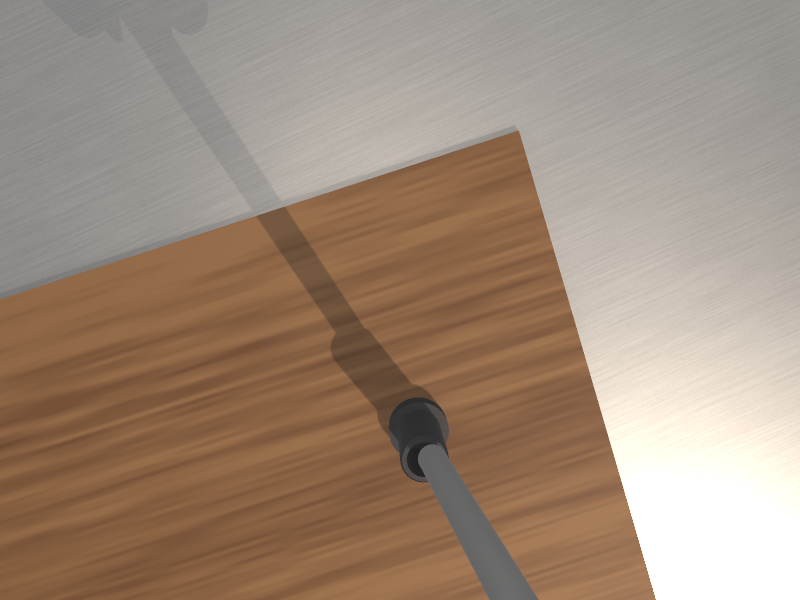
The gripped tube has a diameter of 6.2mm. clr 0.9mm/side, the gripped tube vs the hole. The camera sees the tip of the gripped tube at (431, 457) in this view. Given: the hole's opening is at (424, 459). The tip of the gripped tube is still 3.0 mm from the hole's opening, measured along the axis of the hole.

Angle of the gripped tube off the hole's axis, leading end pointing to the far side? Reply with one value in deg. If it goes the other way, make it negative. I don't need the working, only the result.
-2
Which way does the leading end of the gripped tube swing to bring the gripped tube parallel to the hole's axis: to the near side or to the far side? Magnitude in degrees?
2 degrees to the far side
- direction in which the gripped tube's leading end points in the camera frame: [-0.16, -0.15, 0.98]
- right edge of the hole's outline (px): (442, 456)
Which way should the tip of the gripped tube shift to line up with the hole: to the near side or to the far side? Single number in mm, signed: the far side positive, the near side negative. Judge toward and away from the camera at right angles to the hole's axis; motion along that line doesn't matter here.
+1.1
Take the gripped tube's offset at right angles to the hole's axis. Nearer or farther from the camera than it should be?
nearer
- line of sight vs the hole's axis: 20 degrees
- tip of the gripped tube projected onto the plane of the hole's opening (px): (430, 453)
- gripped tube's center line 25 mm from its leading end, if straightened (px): (441, 502)
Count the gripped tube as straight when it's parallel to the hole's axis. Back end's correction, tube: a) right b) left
b
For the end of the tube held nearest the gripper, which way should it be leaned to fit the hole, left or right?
left
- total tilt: 7 degrees
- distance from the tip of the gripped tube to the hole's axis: 2.0 mm
